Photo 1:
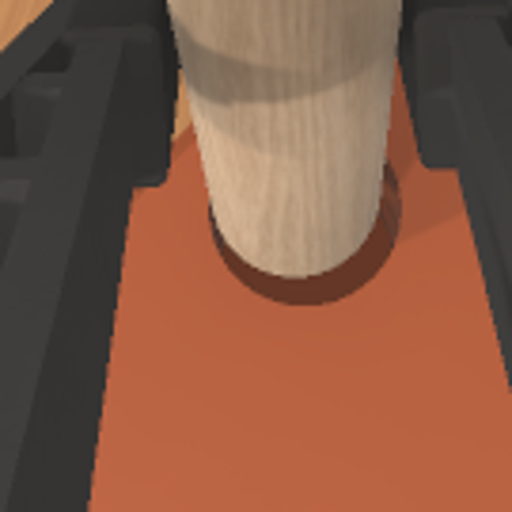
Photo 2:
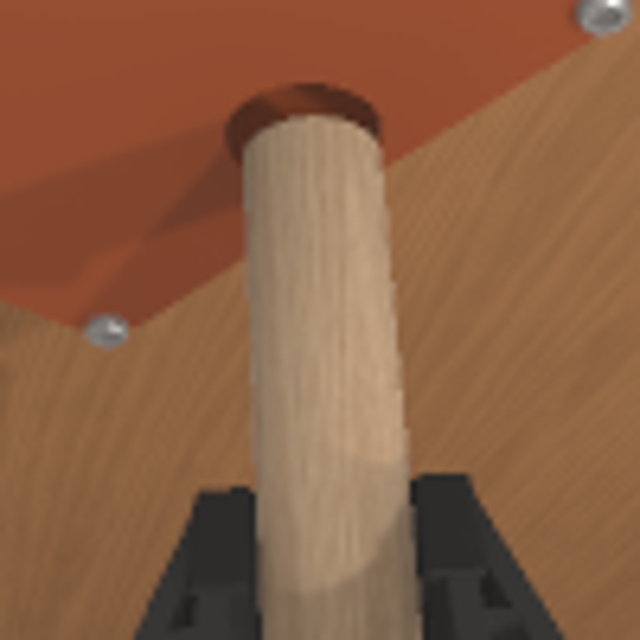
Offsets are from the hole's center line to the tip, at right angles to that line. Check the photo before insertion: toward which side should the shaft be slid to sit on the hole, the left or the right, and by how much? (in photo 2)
The left, 1 mm

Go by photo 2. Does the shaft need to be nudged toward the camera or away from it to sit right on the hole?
Toward it

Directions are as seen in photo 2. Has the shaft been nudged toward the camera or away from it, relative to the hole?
Away from it

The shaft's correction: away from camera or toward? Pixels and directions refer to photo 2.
Toward the camera.
